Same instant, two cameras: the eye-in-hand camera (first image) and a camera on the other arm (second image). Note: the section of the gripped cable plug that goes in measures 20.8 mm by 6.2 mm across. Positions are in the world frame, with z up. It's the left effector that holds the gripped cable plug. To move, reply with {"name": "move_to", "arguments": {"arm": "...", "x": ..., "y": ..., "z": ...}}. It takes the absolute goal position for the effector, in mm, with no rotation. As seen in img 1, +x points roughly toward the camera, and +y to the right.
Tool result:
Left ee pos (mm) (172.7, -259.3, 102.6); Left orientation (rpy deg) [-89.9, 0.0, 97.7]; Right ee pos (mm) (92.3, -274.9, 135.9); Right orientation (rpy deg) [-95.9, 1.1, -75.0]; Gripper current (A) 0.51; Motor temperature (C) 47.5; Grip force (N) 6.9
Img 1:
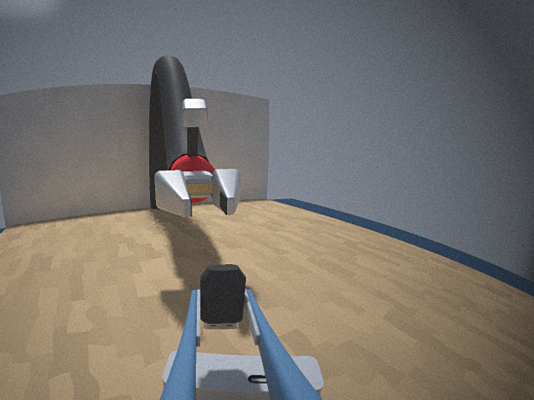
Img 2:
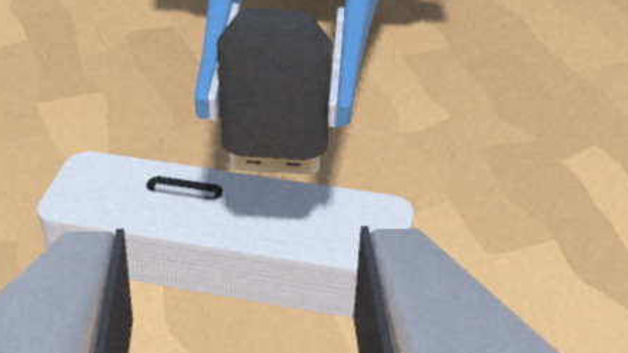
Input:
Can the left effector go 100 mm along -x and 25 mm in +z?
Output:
{"name": "move_to", "arguments": {"arm": "left", "x": 72.7, "y": -259.3, "z": 127.6}}
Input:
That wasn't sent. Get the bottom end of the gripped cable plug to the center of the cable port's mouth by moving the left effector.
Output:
{"name": "move_to", "arguments": {"arm": "left", "x": 189.8, "y": -230.1, "z": 76.3}}
